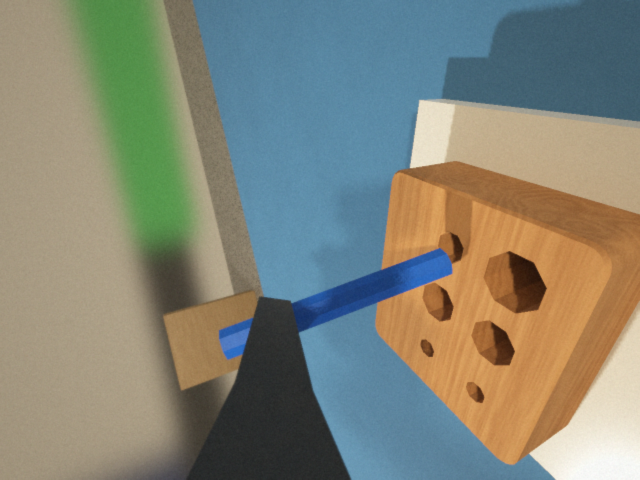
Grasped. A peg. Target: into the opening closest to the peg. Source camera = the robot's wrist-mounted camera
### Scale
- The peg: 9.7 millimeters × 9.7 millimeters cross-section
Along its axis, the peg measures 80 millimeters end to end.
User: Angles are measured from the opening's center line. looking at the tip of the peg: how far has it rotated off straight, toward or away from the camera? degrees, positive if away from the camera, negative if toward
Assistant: -19°
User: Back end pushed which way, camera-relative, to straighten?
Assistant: Toward the camera.
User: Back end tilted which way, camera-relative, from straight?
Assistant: Away from the camera.
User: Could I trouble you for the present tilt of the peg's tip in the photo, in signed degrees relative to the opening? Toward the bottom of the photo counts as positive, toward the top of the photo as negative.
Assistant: -3°
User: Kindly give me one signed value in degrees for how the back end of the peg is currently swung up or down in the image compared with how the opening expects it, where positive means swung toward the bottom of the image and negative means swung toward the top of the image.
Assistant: +3°
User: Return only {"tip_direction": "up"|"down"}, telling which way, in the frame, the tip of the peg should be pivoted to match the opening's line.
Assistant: {"tip_direction": "down"}
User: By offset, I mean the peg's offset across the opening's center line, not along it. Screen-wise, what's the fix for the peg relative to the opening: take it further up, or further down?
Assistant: Take it further up on the screen.
